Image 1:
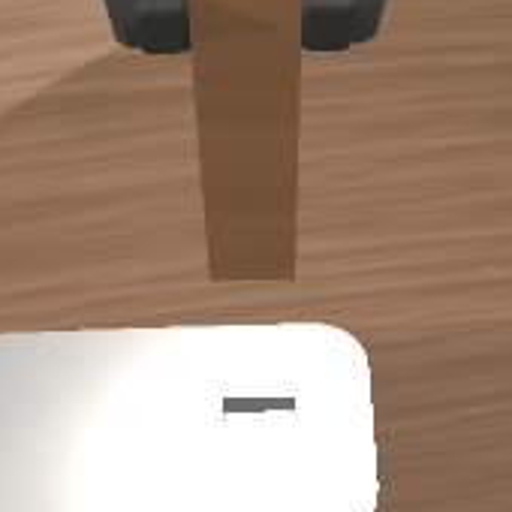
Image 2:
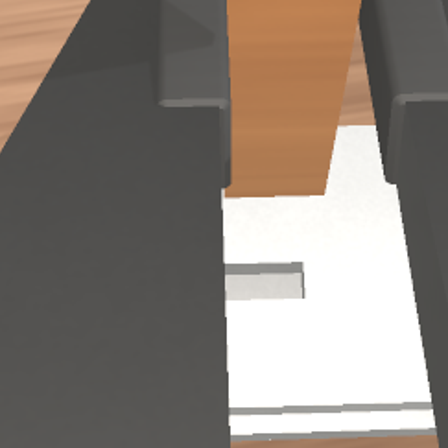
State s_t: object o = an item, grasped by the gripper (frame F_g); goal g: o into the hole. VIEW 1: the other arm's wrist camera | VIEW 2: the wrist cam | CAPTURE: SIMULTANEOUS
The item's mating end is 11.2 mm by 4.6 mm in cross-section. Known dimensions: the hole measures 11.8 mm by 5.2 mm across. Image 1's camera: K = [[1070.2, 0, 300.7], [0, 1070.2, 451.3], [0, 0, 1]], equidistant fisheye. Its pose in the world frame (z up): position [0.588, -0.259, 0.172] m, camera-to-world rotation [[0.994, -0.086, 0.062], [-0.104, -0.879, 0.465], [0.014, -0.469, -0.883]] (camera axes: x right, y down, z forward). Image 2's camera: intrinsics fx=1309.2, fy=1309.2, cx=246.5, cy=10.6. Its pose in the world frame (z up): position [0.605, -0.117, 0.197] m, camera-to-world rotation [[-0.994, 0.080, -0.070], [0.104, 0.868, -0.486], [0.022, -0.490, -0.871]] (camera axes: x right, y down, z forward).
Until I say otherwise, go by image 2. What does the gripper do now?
It's lined up and straight, so push it straight in.
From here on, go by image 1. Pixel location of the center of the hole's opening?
(258, 410)
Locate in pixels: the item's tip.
(252, 266)
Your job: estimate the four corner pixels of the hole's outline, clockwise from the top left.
(222, 397), (294, 396), (295, 423), (222, 425)
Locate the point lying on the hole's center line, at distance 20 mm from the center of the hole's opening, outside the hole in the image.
(256, 342)
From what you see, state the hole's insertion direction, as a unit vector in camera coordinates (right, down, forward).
[-0.01, 0.47, 0.88]
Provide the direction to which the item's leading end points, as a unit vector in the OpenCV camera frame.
[-0.02, 0.47, 0.88]
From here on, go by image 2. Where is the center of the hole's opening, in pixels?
(261, 281)
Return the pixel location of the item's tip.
(273, 177)
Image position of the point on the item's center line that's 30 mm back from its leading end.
(284, 53)
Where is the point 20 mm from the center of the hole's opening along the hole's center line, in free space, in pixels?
(266, 231)
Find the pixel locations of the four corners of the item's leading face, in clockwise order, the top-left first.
(222, 159), (321, 156), (324, 195), (223, 198)
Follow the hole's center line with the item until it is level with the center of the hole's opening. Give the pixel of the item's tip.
(262, 281)
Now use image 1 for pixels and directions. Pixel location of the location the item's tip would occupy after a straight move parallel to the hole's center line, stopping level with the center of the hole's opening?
(258, 410)
